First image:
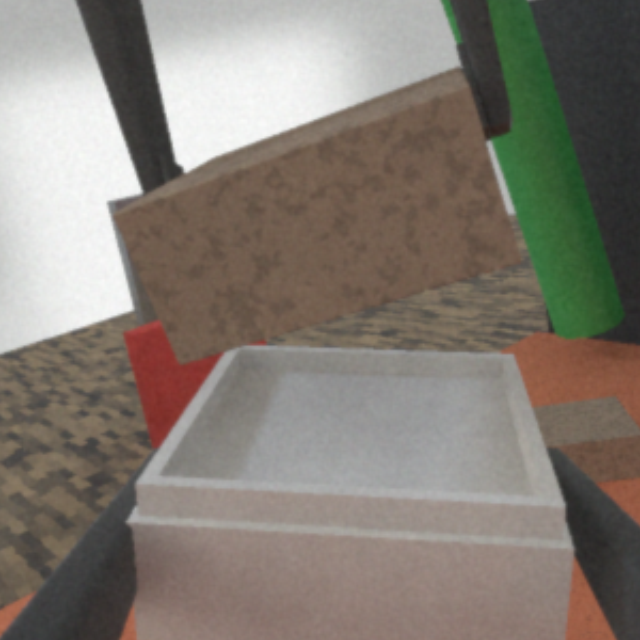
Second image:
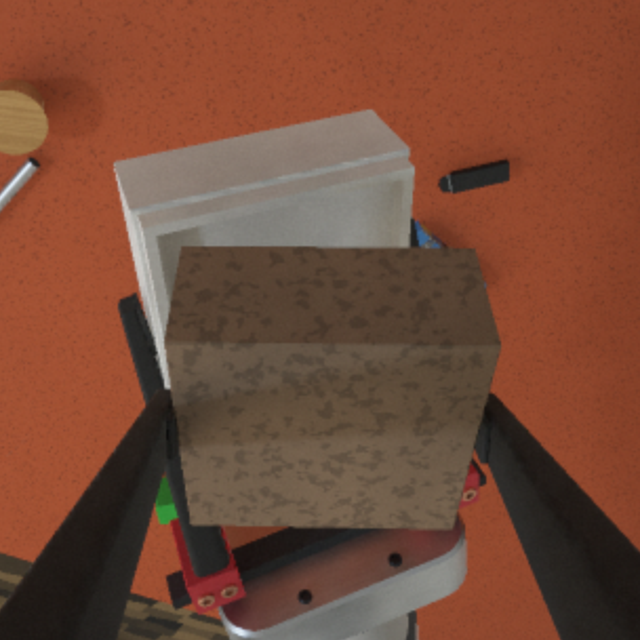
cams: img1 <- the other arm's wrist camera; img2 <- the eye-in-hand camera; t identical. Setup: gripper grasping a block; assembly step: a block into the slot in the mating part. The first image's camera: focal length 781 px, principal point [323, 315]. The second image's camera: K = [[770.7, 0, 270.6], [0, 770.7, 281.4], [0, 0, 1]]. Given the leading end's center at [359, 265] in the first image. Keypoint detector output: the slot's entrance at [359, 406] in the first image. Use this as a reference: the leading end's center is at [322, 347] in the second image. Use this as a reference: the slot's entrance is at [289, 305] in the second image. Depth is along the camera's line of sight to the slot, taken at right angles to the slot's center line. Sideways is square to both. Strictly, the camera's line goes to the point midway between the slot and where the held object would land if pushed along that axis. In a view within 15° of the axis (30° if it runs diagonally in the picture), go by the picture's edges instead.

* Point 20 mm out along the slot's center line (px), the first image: [360, 307]
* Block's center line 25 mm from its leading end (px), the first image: [314, 141]
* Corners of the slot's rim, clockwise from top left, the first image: [239, 348], [502, 357], [543, 496], [157, 476]
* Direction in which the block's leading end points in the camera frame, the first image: [0.35, 0.90, 0.28]
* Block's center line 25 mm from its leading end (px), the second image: [325, 438]
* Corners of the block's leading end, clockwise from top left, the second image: [181, 244], [474, 246], [436, 430], [202, 427]
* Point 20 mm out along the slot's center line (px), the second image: [317, 357]
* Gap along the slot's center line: 25.8 mm
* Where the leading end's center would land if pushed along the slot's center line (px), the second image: [285, 279]
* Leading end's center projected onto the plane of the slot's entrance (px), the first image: [358, 389]
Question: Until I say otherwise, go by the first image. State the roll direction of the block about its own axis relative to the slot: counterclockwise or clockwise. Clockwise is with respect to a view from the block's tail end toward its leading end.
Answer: Clockwise
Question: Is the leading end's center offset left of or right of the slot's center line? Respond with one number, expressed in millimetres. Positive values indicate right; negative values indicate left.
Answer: -0.2
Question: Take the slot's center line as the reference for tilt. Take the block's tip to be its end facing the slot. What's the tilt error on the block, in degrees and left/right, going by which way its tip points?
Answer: 20° right
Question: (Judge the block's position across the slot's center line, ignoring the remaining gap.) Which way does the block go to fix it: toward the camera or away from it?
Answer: Toward the camera, 8.6 mm.
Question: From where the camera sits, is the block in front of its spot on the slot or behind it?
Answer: behind
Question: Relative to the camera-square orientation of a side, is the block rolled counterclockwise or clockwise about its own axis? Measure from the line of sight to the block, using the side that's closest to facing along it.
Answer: Clockwise
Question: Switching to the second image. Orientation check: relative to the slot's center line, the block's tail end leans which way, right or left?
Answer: Left
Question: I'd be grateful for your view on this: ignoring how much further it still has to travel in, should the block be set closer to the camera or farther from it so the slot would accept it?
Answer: farther
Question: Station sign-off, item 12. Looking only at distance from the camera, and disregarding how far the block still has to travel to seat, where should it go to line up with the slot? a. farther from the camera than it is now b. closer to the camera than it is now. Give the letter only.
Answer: a
